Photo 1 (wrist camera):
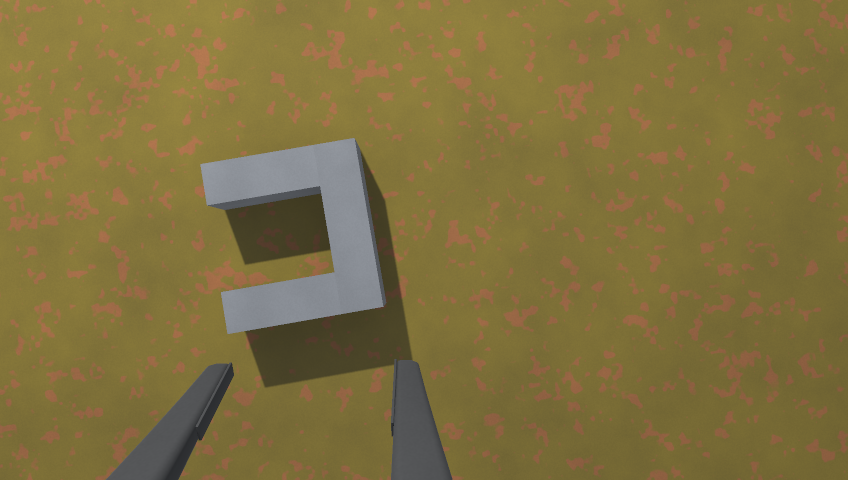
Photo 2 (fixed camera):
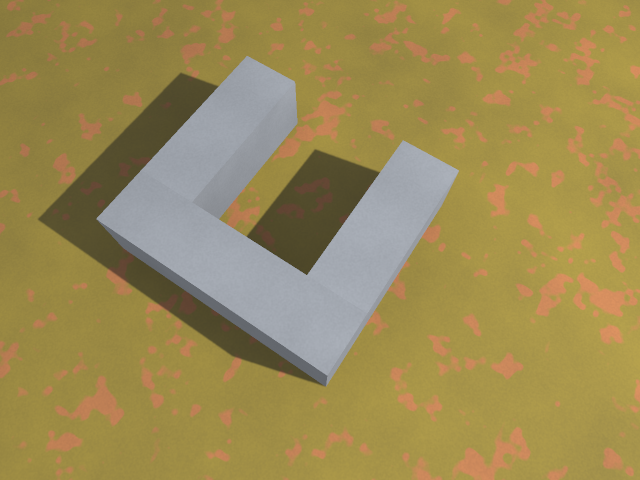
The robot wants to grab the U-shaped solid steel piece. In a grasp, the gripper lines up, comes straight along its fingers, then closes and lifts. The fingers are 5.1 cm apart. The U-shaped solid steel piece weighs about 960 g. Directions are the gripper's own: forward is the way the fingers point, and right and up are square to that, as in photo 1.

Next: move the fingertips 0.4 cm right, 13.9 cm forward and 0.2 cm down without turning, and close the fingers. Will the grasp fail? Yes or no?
No

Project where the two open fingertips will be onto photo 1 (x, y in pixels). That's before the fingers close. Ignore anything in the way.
(319, 219) and (411, 218)

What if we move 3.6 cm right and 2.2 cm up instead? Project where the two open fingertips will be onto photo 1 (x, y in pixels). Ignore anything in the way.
(341, 306) and (510, 303)

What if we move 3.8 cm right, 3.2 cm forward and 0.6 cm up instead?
(362, 299) and (501, 297)
